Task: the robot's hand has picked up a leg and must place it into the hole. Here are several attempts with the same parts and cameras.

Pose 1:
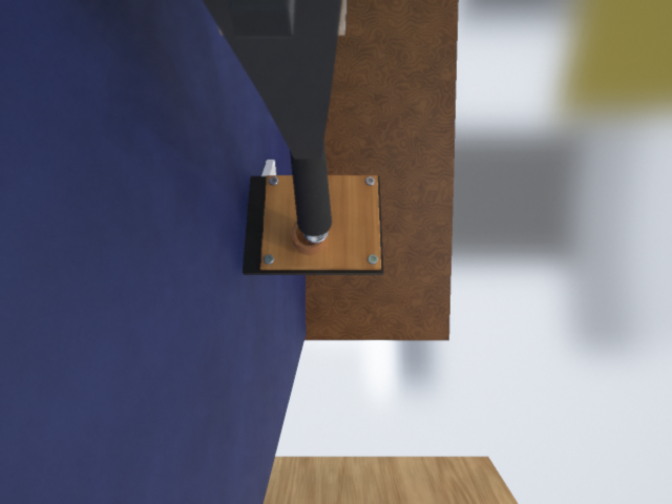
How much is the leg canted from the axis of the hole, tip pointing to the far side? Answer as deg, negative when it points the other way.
-10
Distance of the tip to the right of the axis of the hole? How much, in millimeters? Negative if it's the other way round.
4
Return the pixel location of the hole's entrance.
(308, 232)
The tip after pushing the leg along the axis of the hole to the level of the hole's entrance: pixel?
(316, 235)
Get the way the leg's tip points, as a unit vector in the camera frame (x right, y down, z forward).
[0.01, 0.50, 0.87]

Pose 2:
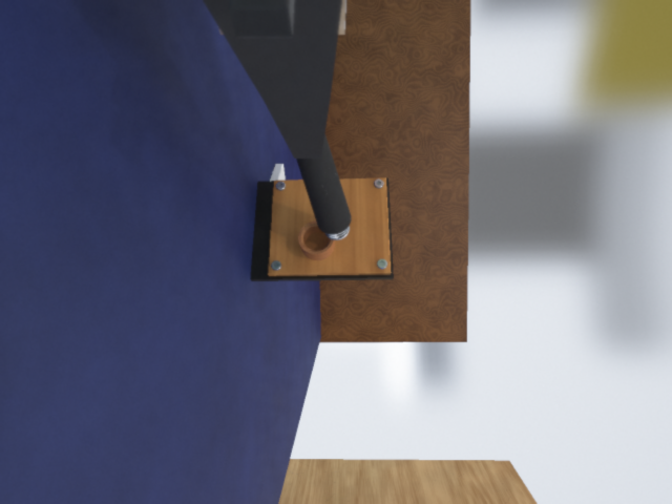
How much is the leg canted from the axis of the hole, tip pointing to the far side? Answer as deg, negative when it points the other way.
-11
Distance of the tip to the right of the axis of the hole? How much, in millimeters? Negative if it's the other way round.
14
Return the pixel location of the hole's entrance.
(316, 237)
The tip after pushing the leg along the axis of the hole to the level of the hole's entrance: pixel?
(337, 231)
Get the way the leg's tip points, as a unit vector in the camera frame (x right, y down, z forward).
[0.17, 0.48, 0.86]

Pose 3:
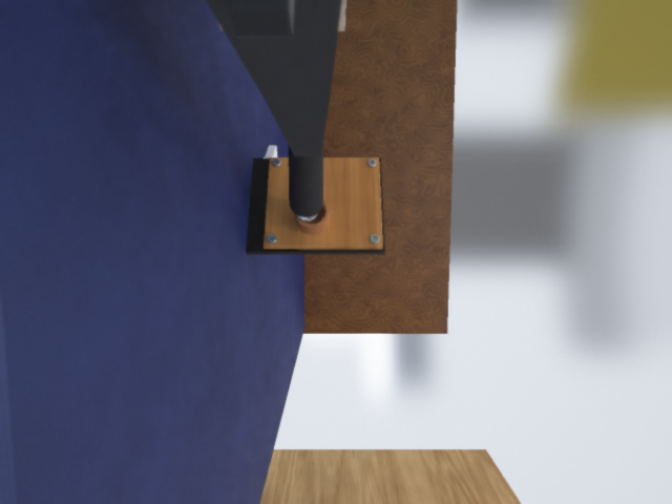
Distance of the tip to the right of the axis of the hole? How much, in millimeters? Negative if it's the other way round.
-3
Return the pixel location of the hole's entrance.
(311, 211)
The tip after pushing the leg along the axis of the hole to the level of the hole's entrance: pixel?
(306, 211)
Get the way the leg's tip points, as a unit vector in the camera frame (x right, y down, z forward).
[-0.07, 0.34, 0.94]

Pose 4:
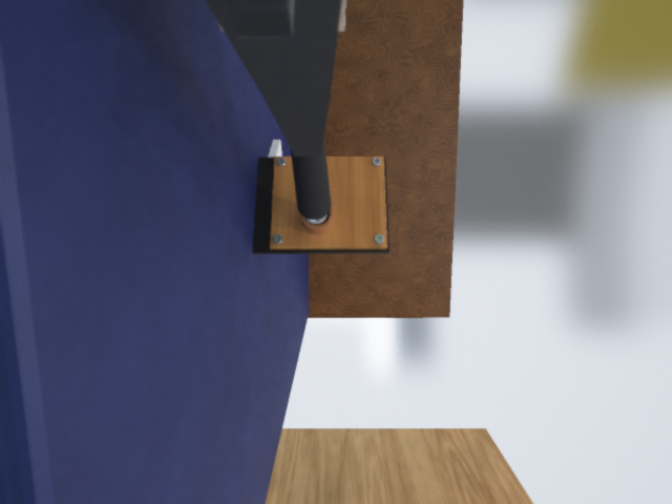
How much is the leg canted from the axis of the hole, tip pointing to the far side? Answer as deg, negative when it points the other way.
-5
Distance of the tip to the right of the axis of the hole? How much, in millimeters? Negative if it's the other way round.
-1
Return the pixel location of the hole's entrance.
(316, 212)
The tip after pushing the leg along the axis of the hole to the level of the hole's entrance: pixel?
(315, 215)
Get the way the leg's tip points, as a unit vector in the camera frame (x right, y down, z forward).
[0.00, 0.36, 0.93]

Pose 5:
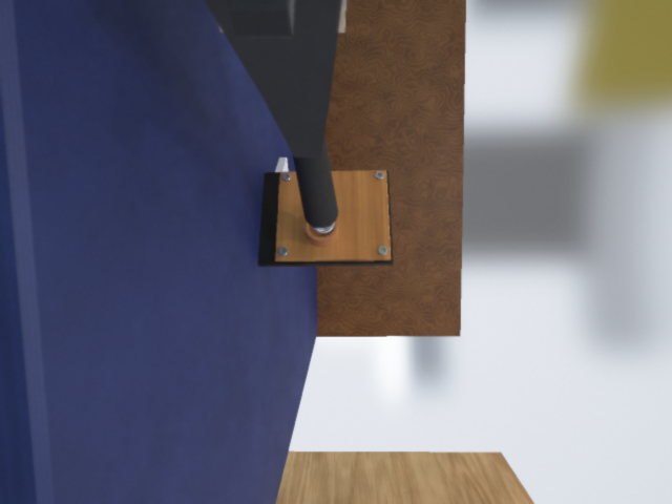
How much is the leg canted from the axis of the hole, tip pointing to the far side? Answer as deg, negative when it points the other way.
-6
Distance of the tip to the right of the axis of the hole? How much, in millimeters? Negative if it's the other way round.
2
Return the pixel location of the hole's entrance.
(320, 224)
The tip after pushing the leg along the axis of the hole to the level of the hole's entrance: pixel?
(324, 230)
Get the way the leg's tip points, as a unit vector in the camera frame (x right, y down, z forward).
[0.06, 0.43, 0.90]

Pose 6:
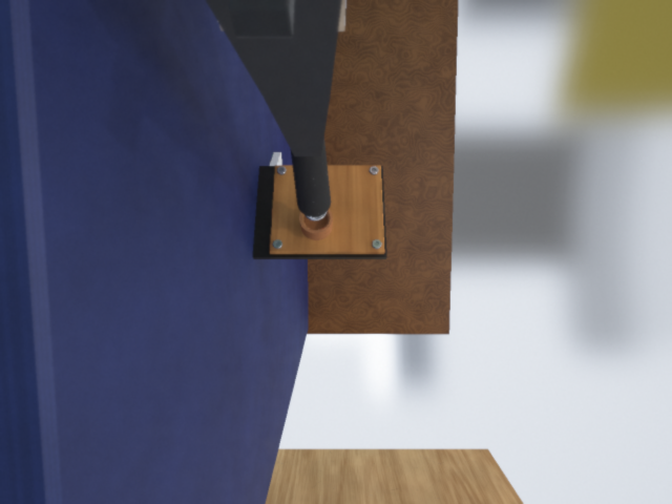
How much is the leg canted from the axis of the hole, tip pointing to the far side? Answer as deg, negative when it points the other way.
0
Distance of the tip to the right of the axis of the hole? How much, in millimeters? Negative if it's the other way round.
0
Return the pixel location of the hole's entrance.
(315, 217)
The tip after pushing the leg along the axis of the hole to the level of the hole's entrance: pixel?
(315, 217)
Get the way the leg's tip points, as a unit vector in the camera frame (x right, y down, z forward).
[0.00, 0.34, 0.94]

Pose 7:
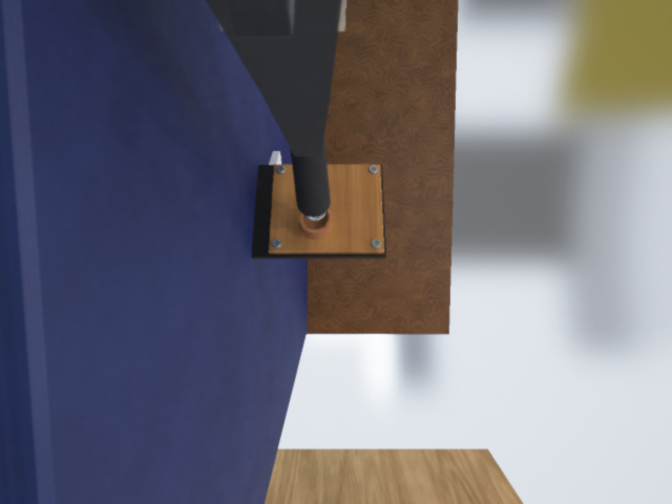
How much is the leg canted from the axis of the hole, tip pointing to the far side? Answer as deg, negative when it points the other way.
0
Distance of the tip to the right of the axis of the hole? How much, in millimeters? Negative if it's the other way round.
0
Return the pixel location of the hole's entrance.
(314, 217)
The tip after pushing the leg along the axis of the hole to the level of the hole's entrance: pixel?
(315, 216)
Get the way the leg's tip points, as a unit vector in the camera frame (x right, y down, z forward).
[0.00, 0.34, 0.94]
